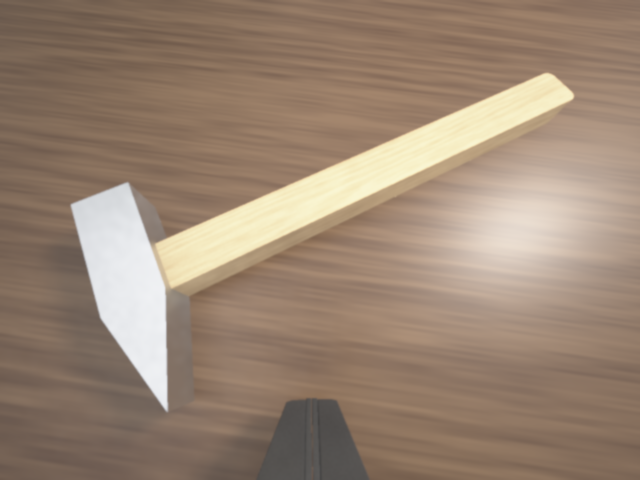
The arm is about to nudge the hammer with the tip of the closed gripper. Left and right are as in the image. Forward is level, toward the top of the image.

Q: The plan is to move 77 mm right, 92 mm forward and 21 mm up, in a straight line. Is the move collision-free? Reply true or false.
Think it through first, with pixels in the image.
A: Path of the gripper's tip: (311, 408) to (502, 159)
Height above the table: 12 mm to 32 mm
Nothing is in the way.
Answer: true

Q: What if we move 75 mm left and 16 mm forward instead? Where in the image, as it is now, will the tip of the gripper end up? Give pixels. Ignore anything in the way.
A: (108, 359)
